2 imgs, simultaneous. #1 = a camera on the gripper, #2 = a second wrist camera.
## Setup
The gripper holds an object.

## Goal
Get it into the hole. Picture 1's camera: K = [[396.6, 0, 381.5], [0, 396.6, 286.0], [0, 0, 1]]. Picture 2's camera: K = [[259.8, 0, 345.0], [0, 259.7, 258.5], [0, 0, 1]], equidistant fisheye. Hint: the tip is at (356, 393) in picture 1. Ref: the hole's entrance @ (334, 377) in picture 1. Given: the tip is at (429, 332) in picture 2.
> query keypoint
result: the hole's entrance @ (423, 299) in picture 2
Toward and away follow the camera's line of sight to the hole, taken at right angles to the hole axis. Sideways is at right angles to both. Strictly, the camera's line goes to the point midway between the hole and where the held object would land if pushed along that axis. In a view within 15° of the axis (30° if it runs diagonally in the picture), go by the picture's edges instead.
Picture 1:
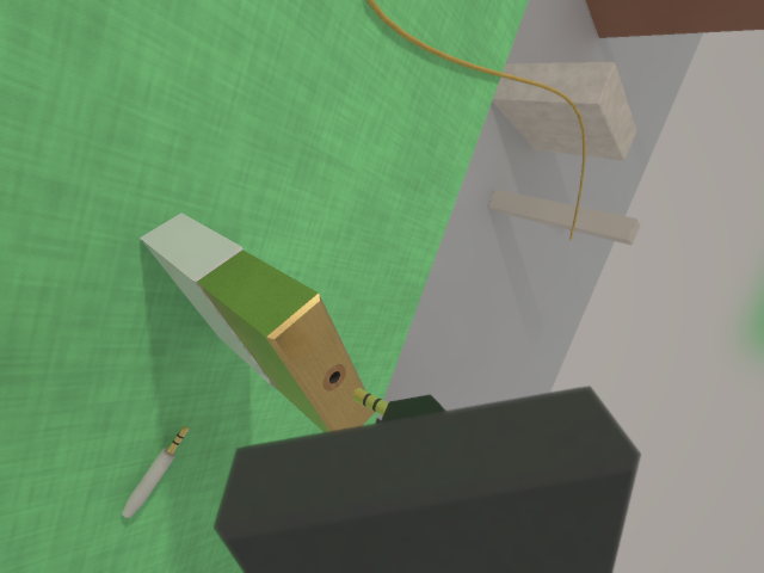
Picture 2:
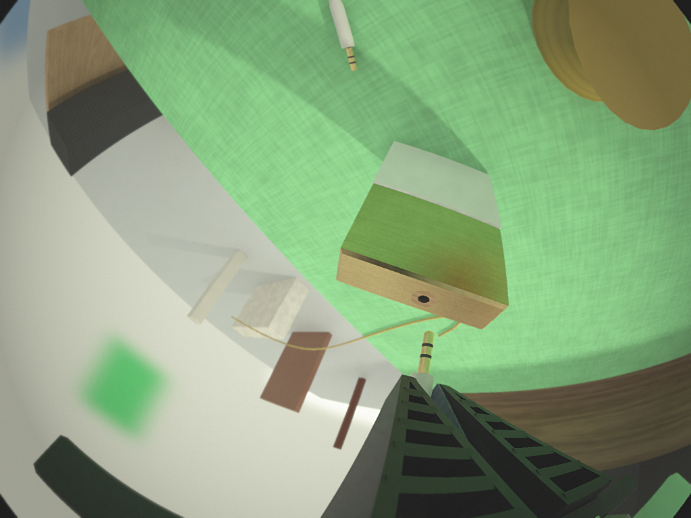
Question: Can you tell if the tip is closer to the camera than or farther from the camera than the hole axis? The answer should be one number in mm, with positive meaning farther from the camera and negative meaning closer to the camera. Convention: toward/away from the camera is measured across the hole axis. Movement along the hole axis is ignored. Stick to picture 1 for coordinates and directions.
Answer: -4
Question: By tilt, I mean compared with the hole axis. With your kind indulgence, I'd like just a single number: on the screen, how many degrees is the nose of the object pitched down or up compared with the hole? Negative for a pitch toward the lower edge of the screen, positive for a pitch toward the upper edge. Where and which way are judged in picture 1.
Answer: -7°
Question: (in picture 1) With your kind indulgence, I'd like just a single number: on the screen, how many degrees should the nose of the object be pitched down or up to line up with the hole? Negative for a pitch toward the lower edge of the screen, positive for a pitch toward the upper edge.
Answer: +7°
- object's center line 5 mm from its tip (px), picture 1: (369, 400)
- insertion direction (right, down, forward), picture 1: [-0.71, -0.34, 0.62]
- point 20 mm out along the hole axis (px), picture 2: (412, 352)
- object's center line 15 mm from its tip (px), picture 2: (421, 379)
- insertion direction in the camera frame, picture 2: [0.33, -0.70, 0.63]
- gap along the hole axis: 12 mm
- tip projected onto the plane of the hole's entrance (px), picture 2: (434, 301)
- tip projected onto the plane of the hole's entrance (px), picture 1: (328, 372)
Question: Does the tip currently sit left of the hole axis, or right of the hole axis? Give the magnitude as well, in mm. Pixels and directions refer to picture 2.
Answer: right, 4 mm
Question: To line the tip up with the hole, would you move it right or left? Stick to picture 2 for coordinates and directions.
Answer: left
